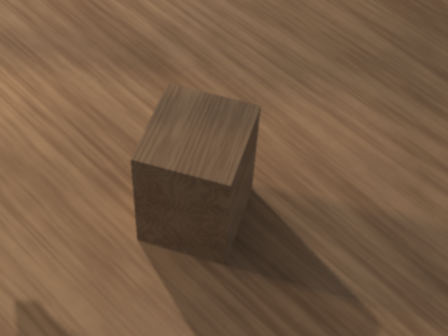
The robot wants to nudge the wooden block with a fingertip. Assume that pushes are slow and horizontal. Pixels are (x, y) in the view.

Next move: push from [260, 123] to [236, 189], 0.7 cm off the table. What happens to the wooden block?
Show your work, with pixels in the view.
In the view, it goes mostly down.
The center of mass is at [196, 175]. Projected to the push's height, it's at [196, 206].
The push's line passes right of the center of mass.
Pushing down, right of the center of mass, turns it clockwise.
Answer: It slides, and turns clockwise by about 15° (seen from above).
